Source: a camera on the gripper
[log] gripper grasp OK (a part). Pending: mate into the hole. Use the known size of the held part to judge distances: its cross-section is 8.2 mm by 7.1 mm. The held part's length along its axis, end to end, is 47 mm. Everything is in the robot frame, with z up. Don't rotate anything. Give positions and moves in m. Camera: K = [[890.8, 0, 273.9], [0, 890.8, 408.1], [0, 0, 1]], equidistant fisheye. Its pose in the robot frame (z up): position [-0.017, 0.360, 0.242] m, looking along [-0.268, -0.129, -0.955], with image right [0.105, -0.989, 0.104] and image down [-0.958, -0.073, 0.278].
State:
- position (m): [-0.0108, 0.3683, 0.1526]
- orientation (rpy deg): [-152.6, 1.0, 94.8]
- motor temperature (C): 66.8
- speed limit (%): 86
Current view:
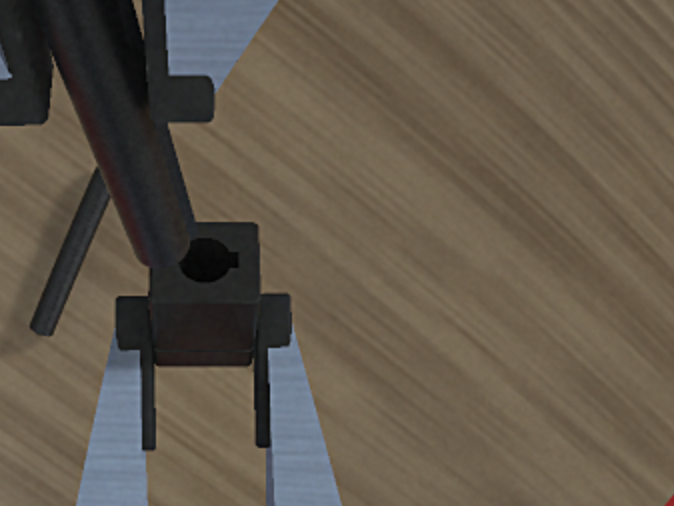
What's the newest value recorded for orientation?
[-152.6, 1.0, 94.8]
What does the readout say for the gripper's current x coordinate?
-0.0108
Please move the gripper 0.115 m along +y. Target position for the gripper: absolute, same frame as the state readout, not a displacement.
[-0.0108, 0.4833, 0.1526]
